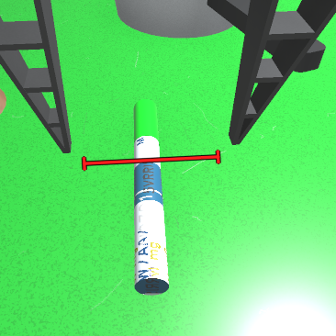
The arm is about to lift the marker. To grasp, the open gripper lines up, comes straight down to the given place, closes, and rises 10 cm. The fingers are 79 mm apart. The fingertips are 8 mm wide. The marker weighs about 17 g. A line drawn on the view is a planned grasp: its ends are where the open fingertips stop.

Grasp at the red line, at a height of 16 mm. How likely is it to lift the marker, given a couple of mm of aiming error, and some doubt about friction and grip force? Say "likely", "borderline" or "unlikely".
unlikely
